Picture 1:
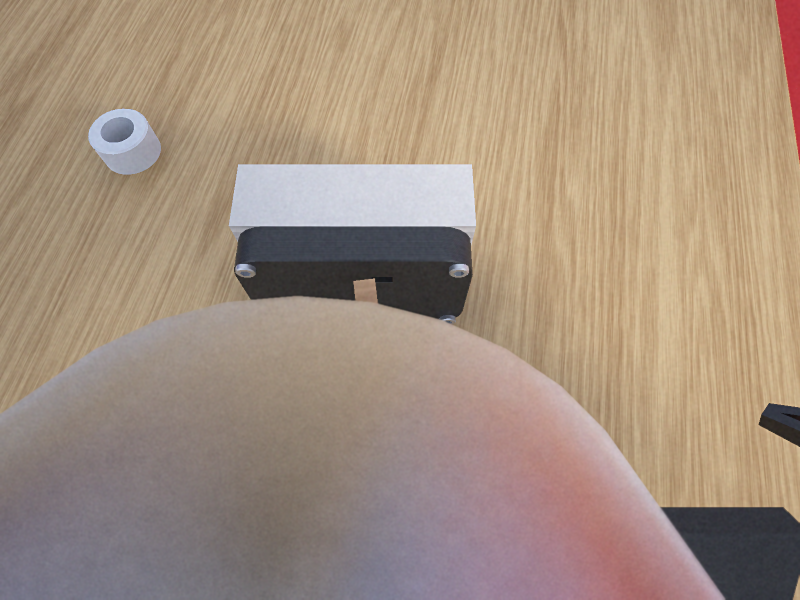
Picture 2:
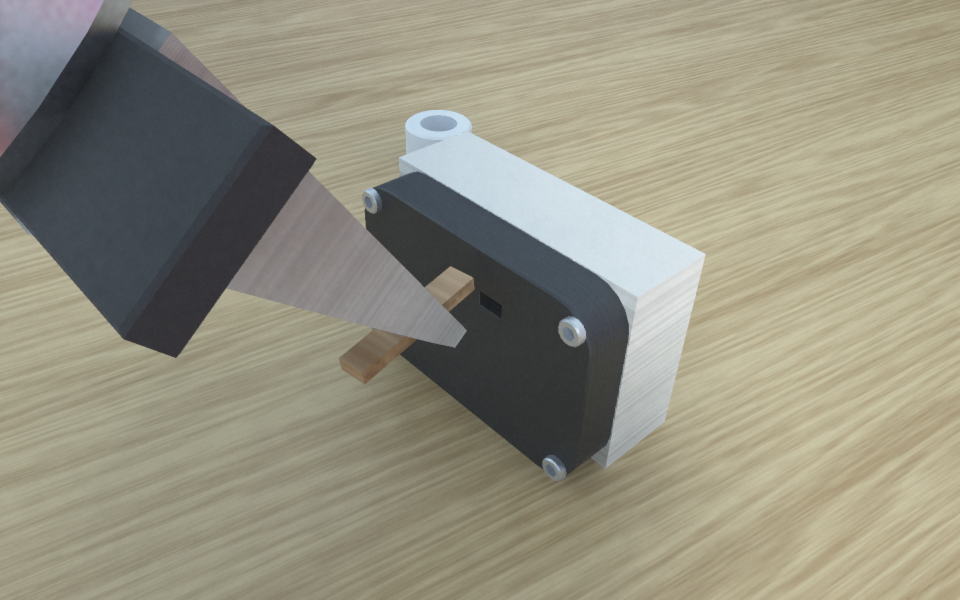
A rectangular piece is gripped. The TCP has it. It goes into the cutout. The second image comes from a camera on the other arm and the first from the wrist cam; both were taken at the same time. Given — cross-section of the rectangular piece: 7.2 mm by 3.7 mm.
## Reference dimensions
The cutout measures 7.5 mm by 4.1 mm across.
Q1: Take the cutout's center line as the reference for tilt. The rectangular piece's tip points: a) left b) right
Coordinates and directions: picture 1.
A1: a
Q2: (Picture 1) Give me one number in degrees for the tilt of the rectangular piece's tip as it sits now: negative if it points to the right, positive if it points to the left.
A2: +8°
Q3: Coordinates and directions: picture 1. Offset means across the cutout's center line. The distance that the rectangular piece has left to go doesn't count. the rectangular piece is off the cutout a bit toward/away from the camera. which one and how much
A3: toward, 6.7 mm
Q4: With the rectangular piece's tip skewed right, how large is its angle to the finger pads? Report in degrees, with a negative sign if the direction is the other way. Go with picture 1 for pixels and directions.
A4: -7
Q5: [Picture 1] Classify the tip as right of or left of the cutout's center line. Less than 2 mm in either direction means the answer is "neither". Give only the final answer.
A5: Left
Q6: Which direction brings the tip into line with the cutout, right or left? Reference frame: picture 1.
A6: Right
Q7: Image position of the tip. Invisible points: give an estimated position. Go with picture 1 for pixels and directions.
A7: (364, 281)
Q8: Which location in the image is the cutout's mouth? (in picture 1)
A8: (381, 279)
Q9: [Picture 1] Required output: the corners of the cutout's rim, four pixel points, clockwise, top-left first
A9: (370, 277), (392, 277), (392, 282), (371, 282)
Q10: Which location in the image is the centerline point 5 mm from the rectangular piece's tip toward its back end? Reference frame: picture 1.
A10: (366, 295)
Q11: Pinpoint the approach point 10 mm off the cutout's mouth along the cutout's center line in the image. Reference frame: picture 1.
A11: (381, 305)
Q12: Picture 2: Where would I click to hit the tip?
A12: (462, 277)
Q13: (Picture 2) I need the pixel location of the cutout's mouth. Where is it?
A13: (490, 305)
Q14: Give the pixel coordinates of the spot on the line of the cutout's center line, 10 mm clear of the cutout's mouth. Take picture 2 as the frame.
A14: (459, 322)
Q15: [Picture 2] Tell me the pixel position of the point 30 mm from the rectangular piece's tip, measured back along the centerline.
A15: (373, 353)
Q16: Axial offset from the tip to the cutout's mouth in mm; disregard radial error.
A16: 4.1 mm
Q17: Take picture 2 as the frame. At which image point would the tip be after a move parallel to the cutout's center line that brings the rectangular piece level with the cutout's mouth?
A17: (475, 271)
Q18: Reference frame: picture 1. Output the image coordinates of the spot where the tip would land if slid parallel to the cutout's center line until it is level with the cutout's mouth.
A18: (364, 270)
